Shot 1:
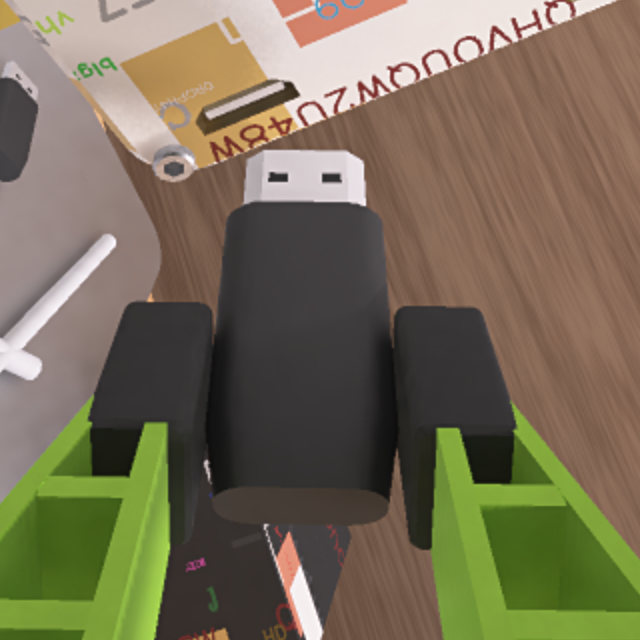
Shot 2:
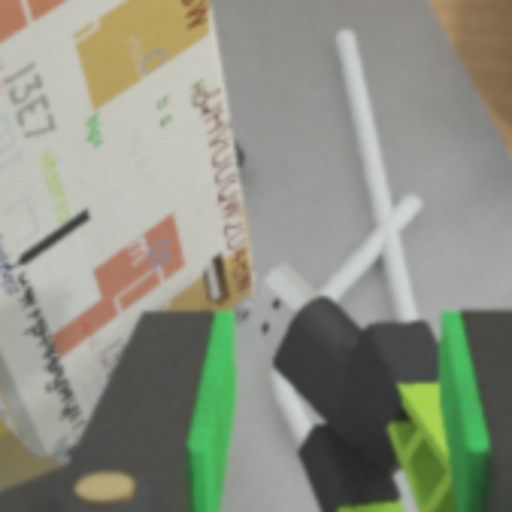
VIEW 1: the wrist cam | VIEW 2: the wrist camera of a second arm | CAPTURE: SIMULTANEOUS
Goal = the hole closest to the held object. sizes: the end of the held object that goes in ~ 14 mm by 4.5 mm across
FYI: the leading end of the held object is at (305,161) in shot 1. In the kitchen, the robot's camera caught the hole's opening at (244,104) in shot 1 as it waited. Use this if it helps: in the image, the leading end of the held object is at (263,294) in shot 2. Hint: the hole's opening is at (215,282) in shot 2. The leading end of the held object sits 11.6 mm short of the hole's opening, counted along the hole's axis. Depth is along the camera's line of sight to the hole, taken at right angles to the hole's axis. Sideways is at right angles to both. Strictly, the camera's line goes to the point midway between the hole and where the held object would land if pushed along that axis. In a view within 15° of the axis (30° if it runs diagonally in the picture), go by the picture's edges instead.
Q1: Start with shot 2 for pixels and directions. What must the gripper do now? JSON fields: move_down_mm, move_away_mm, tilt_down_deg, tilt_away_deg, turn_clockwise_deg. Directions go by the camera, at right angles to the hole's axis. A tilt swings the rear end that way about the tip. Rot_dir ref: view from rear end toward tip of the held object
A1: {"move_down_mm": 4.1, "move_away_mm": 5.3, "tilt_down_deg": -3, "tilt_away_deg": -8, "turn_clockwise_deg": -24}
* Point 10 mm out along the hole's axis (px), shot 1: (250,160)
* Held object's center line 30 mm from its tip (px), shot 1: (301,419)
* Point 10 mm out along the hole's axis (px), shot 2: (252,316)
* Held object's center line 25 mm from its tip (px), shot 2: (362,395)
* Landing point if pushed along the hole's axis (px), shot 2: (220,255)
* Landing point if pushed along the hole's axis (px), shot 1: (294,96)
